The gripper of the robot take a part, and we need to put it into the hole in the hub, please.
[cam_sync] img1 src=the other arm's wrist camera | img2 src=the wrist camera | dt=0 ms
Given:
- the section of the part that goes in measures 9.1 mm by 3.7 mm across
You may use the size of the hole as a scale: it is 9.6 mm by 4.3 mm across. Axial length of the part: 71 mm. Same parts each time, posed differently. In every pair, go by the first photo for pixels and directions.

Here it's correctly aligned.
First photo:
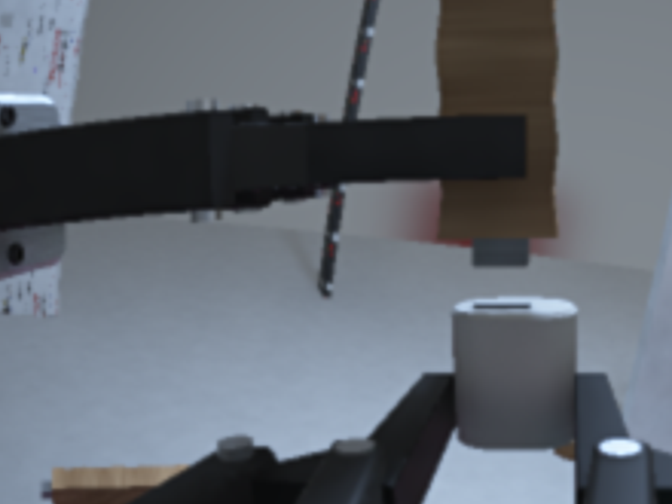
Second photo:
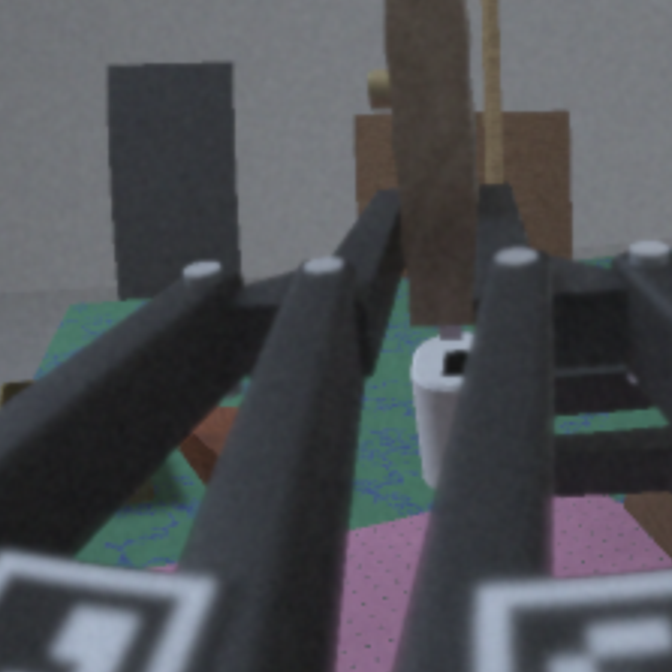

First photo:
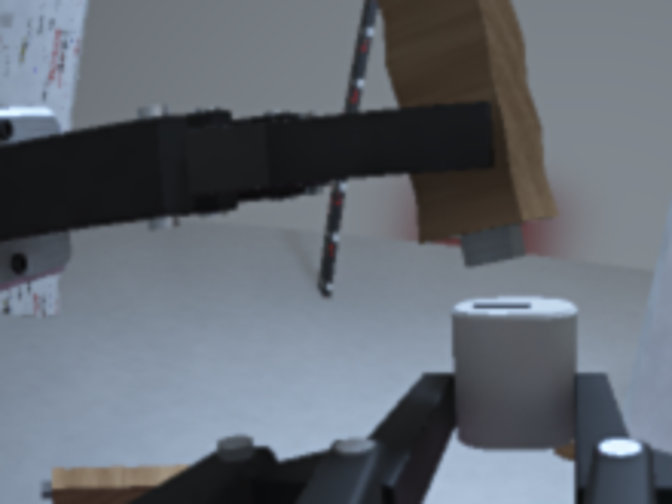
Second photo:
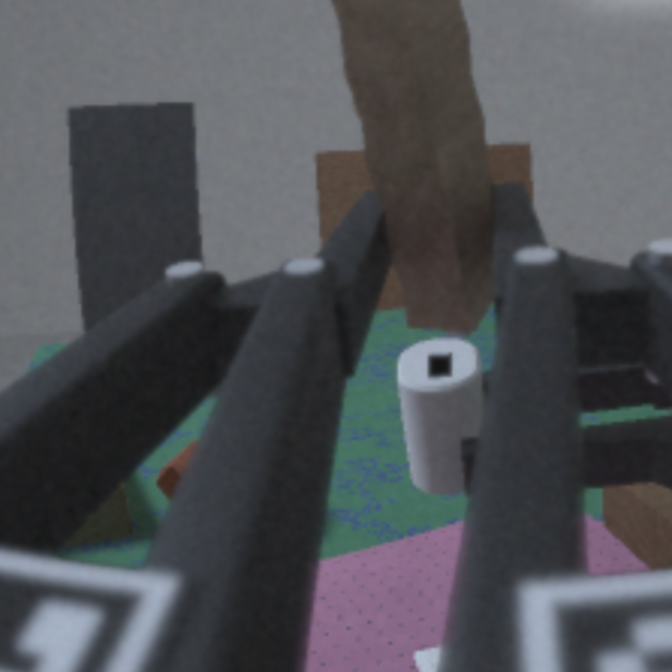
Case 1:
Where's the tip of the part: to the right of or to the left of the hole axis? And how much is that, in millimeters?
Left, 1 mm
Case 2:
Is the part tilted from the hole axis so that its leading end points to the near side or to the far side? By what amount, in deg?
Near side, 7 degrees

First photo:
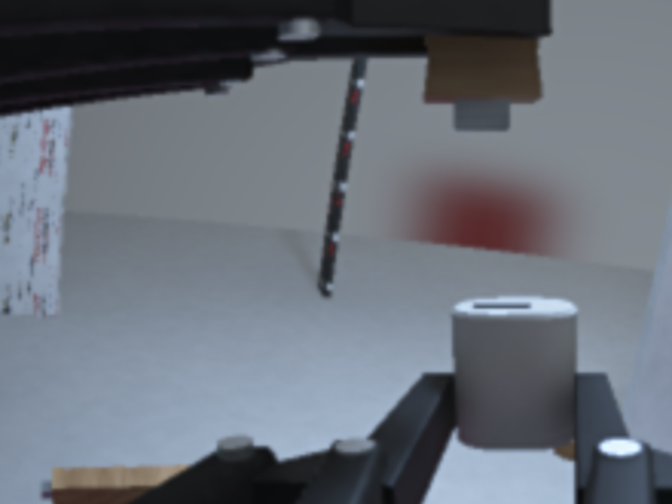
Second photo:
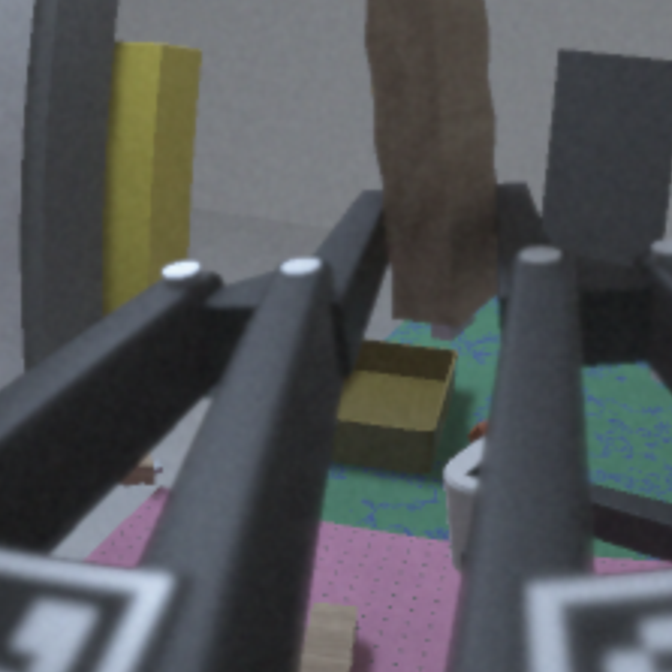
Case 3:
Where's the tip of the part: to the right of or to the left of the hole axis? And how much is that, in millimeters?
Left, 3 mm
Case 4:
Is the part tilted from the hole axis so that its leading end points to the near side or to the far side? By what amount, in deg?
Near side, 2 degrees
